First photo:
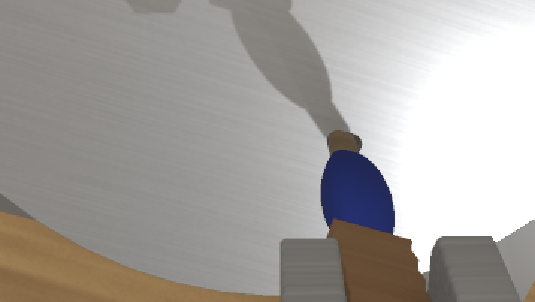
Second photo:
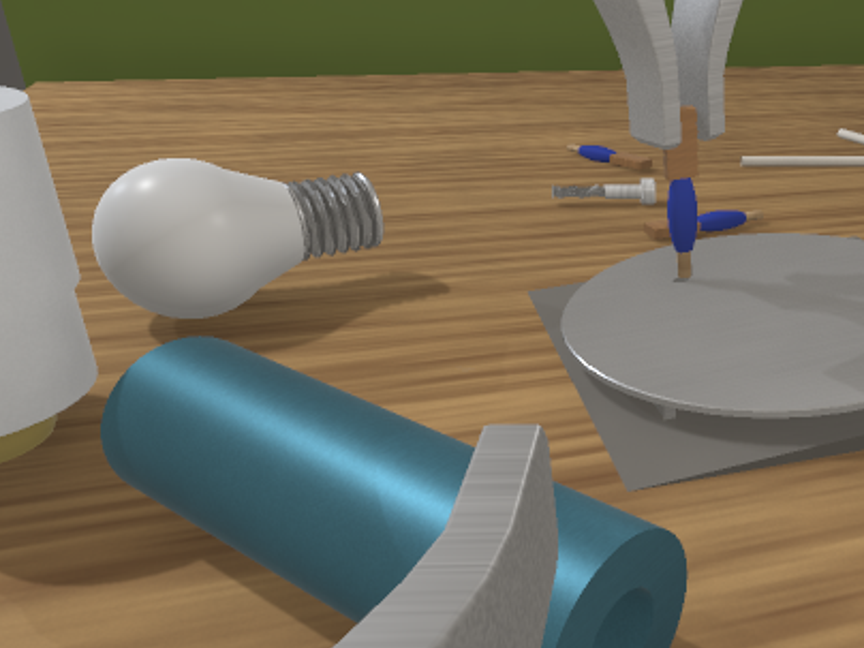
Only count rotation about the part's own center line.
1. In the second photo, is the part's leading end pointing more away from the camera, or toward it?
away
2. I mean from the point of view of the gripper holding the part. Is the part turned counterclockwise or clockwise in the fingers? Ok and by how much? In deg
clockwise, 18°
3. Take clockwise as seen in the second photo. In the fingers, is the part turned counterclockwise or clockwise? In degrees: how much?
clockwise, 18°
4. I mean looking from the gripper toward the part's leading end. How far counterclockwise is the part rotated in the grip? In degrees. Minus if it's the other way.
-18
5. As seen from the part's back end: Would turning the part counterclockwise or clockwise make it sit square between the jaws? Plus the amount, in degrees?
counterclockwise, 18°
